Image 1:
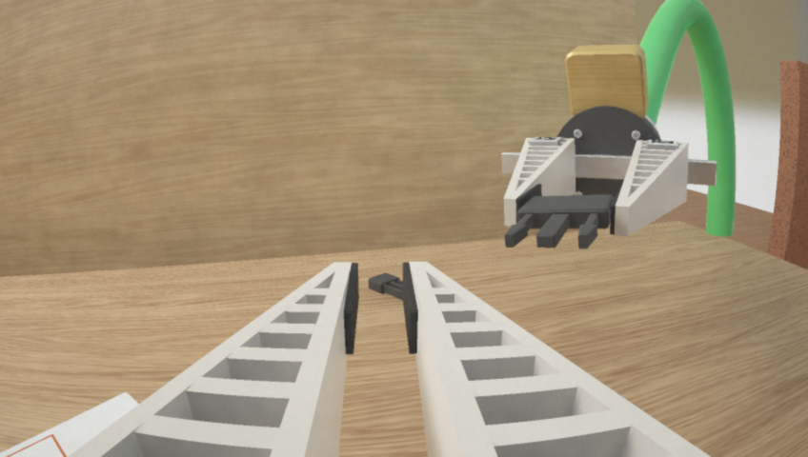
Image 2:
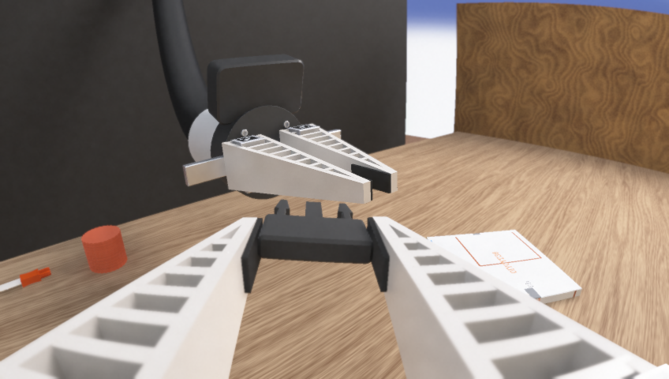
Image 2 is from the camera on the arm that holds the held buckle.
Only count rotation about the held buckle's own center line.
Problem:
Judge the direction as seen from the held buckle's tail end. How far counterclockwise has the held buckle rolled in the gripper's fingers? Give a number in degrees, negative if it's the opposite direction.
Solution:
-4
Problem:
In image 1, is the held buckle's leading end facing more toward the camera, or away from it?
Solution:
Toward
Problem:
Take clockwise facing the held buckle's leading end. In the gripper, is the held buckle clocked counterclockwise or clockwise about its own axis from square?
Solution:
Counterclockwise
